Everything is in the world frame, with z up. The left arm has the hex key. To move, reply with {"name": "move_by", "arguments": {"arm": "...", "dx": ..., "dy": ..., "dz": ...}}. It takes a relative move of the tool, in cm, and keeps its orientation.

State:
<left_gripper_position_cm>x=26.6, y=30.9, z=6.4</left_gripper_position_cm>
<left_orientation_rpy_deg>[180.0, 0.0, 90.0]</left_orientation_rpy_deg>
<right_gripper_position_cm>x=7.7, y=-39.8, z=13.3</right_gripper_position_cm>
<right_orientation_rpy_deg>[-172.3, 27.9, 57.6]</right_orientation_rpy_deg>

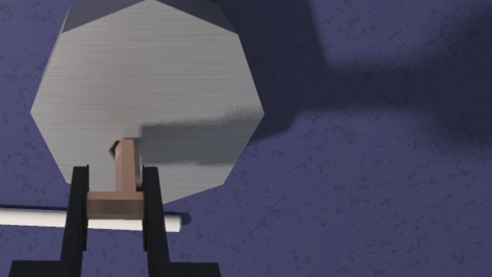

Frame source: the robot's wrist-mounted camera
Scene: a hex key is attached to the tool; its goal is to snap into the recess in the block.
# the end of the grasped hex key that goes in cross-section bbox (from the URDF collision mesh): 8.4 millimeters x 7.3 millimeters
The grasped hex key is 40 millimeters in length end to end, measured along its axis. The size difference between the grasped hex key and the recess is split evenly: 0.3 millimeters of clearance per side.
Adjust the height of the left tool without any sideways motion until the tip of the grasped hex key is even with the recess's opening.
{"name": "move_by", "arguments": {"arm": "left", "dx": 0.0, "dy": 0.0, "dz": 0.0}}
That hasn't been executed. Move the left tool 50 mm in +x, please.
{"name": "move_by", "arguments": {"arm": "left", "dx": 5.0, "dy": 0.0, "dz": 0.0}}
